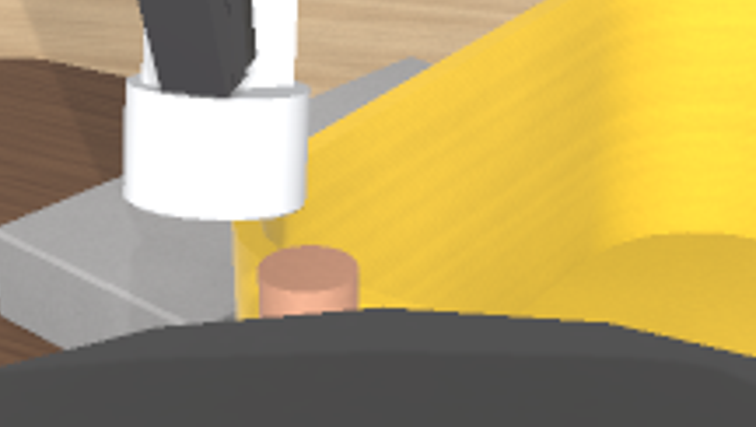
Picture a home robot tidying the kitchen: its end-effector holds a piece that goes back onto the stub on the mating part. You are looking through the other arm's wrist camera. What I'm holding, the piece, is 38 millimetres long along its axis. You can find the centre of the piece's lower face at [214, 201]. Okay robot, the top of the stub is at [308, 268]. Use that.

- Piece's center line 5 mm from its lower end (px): [216, 142]
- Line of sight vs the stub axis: 62.4 degrees
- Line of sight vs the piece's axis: 77.8 degrees
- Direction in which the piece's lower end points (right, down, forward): [-0.06, 0.96, 0.28]
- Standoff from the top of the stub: 4.8 mm
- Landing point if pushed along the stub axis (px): [217, 251]
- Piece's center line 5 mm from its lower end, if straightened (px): [211, 146]
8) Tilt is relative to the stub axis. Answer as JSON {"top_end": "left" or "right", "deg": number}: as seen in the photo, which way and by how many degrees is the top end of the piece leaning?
{"top_end": "right", "deg": 4.8}
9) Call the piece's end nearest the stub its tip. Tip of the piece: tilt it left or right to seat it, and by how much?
Right by 4.8°
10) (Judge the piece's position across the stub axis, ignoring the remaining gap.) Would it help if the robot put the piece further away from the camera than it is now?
No
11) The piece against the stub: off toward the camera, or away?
away
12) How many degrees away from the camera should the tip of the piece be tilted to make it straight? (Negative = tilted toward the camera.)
13.4°
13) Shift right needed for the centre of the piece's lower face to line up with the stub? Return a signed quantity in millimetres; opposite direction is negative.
7.6
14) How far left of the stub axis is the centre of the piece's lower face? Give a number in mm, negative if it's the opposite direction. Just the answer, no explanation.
7.6
